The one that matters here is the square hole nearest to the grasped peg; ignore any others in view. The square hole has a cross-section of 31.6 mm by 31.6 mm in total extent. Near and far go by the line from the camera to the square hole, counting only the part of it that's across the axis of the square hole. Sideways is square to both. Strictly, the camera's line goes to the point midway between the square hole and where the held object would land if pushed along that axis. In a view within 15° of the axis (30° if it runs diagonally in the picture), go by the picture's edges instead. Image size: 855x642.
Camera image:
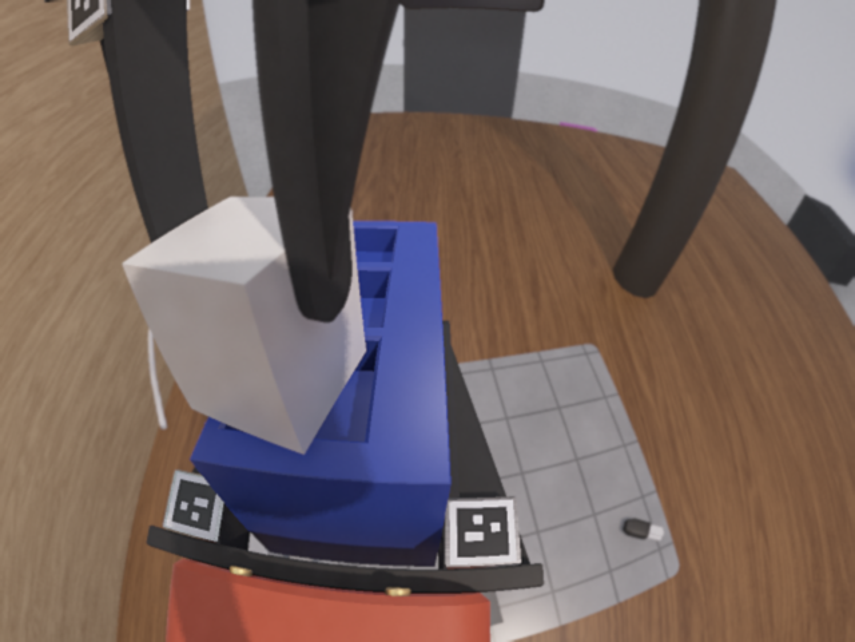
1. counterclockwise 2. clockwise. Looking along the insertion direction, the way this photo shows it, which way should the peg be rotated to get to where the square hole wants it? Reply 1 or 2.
1

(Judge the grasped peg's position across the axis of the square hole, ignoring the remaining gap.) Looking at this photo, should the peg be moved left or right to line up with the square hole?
It should be moved right.

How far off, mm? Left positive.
6.1 mm

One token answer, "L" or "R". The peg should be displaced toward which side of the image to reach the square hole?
R
